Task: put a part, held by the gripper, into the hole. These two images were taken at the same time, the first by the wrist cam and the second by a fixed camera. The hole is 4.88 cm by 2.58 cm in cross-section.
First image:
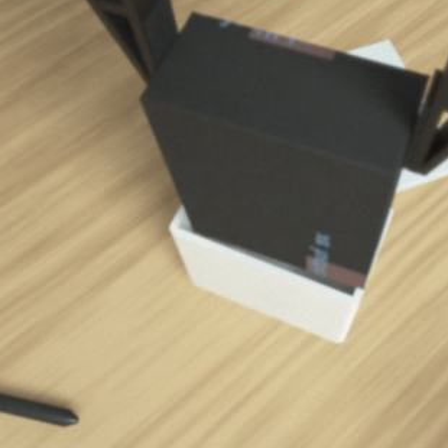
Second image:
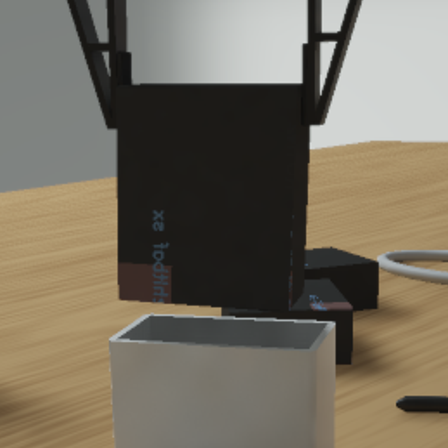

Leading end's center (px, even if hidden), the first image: (291, 224)
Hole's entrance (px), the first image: (282, 219)
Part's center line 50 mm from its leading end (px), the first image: (285, 96)
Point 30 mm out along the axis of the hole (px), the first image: (283, 159)
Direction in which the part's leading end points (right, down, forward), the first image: [0.02, 0.44, 0.90]
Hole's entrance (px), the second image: (223, 331)
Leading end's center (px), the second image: (211, 297)
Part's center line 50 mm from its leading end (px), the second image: (215, 97)
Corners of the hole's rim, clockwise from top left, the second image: (116, 339), (150, 315), (328, 323), (308, 349)
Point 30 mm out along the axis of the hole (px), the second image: (220, 213)
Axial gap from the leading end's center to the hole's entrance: 8 mm
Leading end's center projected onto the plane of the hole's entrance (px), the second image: (212, 326)
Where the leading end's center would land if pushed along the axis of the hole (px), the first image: (290, 236)
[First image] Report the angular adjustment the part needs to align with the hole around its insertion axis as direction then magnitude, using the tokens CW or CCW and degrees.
CW 2
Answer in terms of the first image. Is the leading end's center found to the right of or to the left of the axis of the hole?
Right
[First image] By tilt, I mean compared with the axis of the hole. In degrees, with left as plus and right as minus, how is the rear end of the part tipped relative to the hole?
+2°
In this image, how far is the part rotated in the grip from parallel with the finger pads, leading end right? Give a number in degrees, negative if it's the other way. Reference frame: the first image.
2
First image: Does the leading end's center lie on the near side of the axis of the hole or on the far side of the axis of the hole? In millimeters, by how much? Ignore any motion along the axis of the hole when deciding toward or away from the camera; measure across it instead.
Near side, 5 mm
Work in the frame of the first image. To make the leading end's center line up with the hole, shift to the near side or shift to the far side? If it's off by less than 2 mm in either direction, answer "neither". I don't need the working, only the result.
Far side
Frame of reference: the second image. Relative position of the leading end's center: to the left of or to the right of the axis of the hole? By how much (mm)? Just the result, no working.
Left, 3 mm
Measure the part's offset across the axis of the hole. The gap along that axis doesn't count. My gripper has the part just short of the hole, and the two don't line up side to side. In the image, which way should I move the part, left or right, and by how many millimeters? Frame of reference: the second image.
Right, 3 mm
